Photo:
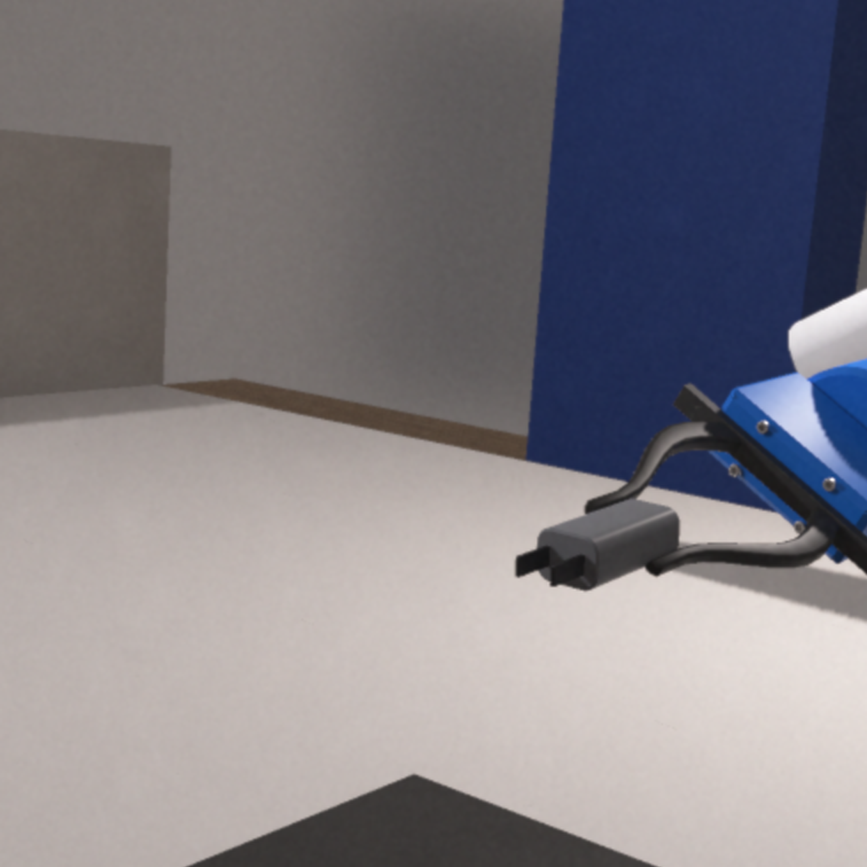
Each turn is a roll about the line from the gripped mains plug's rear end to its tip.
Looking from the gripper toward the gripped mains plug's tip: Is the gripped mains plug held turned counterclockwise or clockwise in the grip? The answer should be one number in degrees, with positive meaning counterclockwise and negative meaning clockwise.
-29

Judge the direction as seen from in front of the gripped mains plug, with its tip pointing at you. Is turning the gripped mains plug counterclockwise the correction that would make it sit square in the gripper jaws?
no

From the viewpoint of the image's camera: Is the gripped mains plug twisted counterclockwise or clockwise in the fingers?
counterclockwise

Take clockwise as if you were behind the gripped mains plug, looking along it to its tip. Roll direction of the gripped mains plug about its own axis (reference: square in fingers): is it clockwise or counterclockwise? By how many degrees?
clockwise, 29 deg
